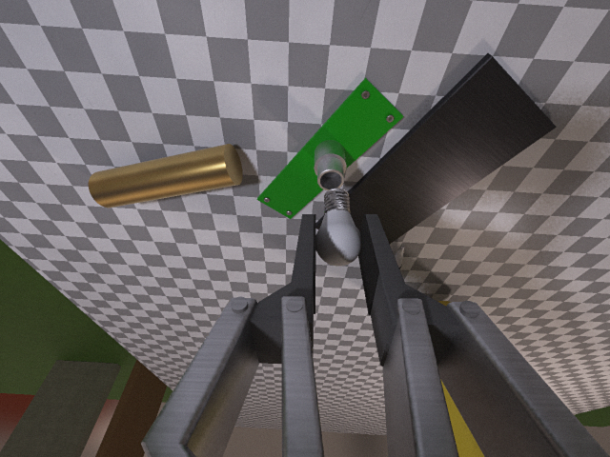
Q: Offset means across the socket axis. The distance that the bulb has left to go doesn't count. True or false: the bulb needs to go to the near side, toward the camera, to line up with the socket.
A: False

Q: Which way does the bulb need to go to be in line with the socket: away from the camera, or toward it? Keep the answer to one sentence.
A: It needs to go away from the camera.

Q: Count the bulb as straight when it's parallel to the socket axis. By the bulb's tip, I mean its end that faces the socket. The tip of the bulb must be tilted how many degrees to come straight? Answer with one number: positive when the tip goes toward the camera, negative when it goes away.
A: -15°

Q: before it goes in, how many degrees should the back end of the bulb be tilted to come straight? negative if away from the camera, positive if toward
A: +15°

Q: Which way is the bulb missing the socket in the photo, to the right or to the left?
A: It's missing it to the right.

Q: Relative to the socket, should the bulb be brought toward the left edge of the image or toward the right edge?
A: It should be brought toward the left edge.
